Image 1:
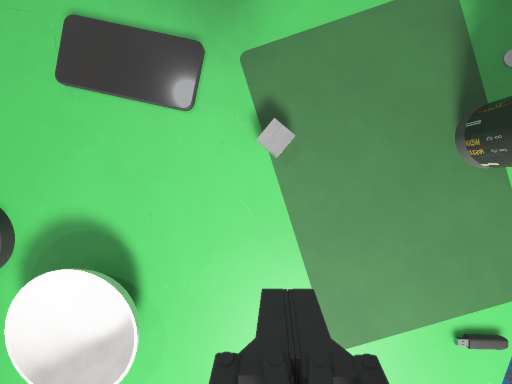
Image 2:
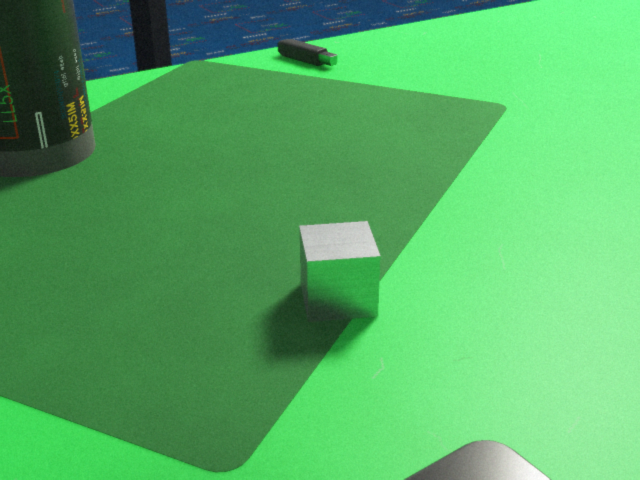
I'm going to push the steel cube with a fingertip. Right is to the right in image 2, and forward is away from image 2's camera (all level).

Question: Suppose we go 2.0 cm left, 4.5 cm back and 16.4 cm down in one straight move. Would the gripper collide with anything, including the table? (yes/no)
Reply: no
